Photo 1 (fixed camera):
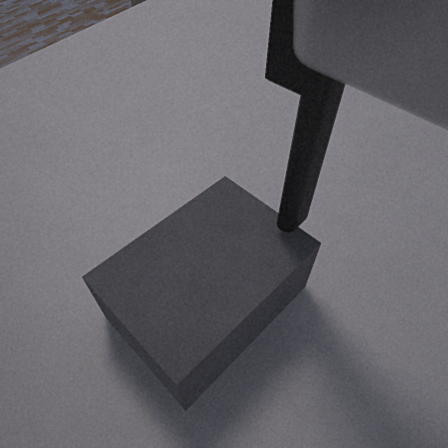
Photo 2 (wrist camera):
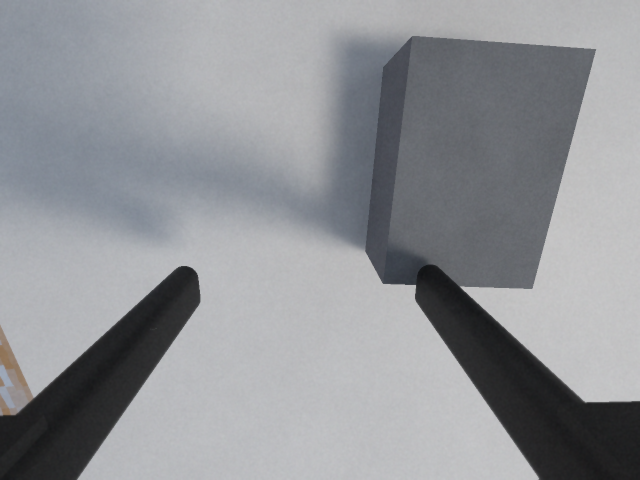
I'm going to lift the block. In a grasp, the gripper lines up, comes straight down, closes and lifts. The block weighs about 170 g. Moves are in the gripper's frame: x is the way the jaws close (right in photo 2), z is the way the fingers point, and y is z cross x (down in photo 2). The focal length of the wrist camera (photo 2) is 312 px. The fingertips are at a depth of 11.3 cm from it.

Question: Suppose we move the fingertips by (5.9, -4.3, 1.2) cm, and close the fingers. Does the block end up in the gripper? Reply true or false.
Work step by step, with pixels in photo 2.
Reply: Open fingertips: (365, 163) and (575, 165)
Their height above the table: 3.2 cm
Way in: clear.
The fingers overlap it by 0.7 cm from their tips.
Width at the pads: 5.8 cm
Once gripped, the pads press on it head-on.
Weight: about 170 g
Center of mass: (454, 173), 0.4 cm horizontally from the middle of where it's gripped
The pads can hold that.
Answer: true

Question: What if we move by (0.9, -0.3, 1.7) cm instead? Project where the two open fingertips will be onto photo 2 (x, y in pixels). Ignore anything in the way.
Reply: (234, 262) and (423, 261)

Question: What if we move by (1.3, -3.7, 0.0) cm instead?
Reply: (228, 182) and (465, 182)
